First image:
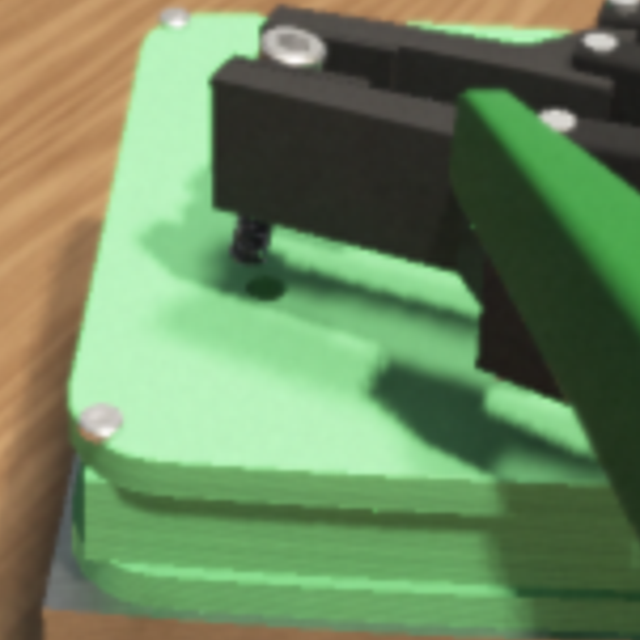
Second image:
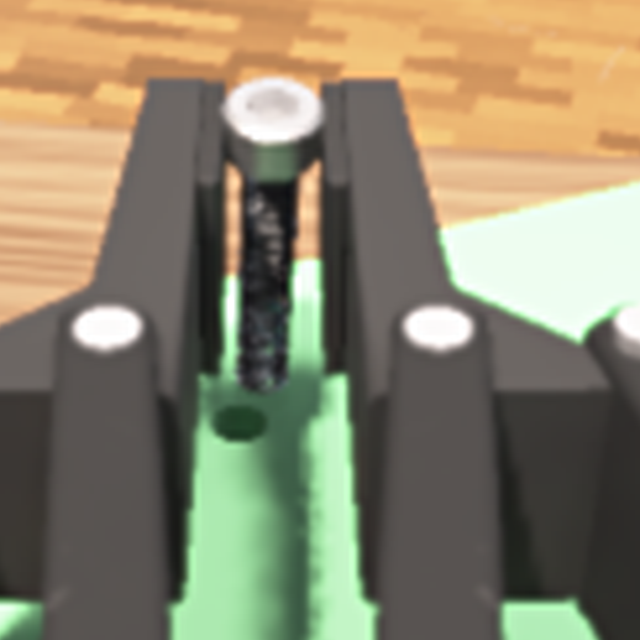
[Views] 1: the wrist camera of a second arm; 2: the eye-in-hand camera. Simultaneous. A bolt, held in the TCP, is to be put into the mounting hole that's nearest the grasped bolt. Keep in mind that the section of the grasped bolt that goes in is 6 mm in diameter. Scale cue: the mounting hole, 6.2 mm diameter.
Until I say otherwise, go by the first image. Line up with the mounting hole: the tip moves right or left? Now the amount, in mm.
Right, 3 mm
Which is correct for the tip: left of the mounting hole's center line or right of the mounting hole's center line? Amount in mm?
Left, 3 mm
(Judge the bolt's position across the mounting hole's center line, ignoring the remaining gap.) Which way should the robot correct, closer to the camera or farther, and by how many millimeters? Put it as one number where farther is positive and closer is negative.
-4 mm
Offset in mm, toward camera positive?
-4 mm
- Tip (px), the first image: (248, 255)
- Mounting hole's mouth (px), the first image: (266, 288)
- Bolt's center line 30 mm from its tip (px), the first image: (284, 84)
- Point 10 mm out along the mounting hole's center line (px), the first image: (269, 233)
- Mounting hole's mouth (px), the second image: (238, 423)
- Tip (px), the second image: (261, 376)
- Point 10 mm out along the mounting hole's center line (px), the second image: (237, 350)
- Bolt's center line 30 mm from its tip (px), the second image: (271, 160)
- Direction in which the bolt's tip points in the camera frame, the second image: [-0.04, 0.81, 0.59]
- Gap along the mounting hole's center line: 3 mm
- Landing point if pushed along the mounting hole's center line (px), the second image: (261, 398)
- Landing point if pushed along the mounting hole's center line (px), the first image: (247, 272)
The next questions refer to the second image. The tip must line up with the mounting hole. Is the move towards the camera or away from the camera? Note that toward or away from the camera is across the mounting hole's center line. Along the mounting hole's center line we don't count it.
Towards
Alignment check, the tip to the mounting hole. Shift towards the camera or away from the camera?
Towards
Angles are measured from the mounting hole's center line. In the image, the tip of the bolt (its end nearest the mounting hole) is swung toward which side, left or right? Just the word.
left
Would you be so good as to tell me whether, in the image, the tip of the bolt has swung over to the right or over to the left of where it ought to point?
It has swung 1.9° over to the left.
